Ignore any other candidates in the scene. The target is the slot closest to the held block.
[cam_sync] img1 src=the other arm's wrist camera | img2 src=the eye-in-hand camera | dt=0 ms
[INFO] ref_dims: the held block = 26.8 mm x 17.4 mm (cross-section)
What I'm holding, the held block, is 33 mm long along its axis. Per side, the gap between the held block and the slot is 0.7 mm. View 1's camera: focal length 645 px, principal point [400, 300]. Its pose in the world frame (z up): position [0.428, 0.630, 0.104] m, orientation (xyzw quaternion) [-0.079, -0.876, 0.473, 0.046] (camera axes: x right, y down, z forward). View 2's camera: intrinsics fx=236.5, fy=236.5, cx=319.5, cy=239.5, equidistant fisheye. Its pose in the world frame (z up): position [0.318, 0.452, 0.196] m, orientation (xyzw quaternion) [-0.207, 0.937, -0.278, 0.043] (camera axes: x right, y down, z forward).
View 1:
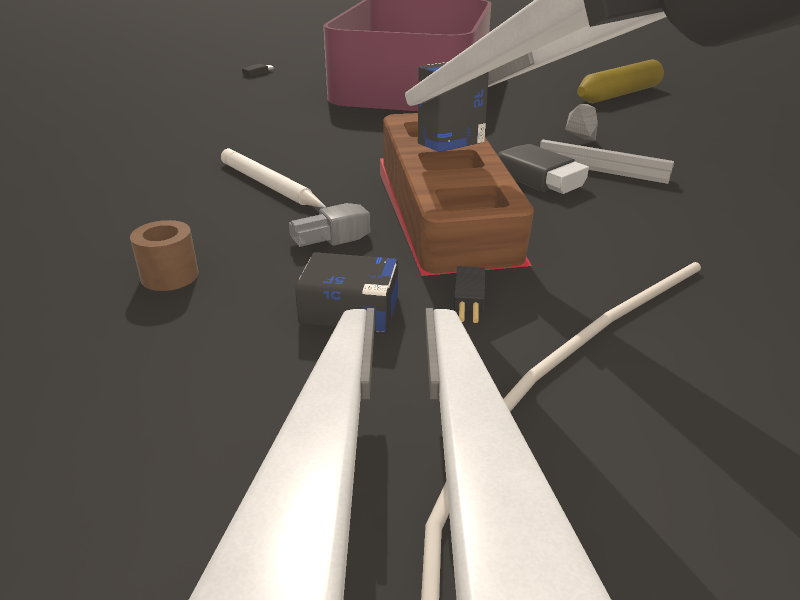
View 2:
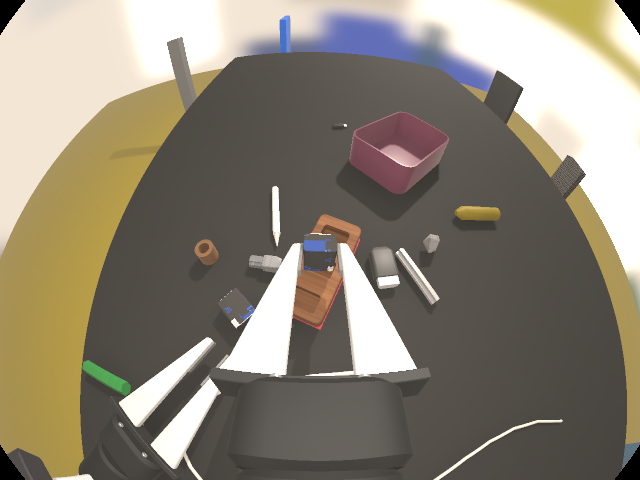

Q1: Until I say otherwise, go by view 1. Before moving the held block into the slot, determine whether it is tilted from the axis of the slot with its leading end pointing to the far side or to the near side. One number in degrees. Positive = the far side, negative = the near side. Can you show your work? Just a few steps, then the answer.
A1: If it were straight, the held block would be seen about 66° from end-on
It's seen about 74° from end-on
Its rear end leans 74 - 66 = 8° to the far side, so its leading end points to the near side
So: -8
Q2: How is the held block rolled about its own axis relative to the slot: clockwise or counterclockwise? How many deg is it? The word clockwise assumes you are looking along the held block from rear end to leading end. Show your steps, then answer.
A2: Across its leading end, its midline runs from [427, 147] to [474, 137]
Matched to the slot, that would run from [421, 144] to [480, 140]
So it's rolled about 24° counterclockwise
So: 24° counterclockwise
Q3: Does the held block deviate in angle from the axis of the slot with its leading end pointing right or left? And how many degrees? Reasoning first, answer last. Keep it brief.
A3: Leading end at [451, 142]
20 mm back along its center line: [452, 96]
If it were straight, that would be at [454, 98]
The difference has a component of 1.8 px left
At about 2.34 px/mm, that's 1.8 / 2.34 = 0.8 mm
Its rear end leans asin(0.8 / 20) = 2° that way, so its leading end points right
So: 2° right
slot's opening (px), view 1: [451, 159]
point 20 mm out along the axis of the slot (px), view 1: [454, 117]
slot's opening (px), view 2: [319, 265]
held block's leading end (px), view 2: [318, 262]
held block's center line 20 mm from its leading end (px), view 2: [319, 250]
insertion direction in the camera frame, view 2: [0.00, 0.47, 0.88]
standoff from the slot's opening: 9.0 mm
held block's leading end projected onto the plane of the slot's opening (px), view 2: [318, 266]
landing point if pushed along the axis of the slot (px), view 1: [449, 160]
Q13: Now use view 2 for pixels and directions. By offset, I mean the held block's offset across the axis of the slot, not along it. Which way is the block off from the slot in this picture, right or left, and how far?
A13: Left, 1.2 mm
